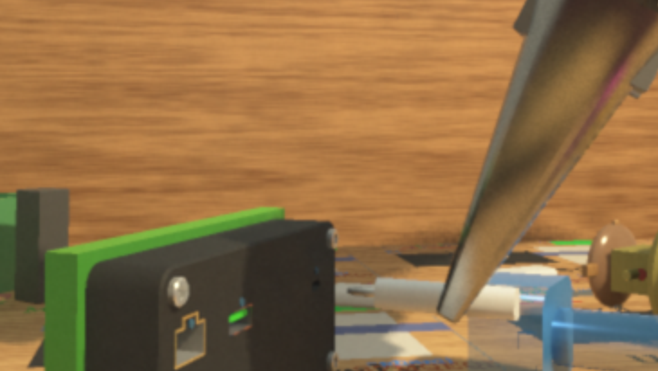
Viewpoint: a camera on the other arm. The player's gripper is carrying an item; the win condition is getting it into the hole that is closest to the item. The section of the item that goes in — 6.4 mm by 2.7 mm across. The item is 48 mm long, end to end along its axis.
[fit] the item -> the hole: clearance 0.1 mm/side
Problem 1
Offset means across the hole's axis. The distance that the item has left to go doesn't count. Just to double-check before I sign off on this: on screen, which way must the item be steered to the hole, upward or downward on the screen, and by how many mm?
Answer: Upward, 1 mm

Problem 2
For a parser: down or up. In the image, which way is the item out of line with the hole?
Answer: down

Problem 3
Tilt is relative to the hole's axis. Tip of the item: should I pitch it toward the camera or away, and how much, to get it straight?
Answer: Away, 4.1°

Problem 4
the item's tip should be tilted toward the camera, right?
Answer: no

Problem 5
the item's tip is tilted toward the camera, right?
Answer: yes
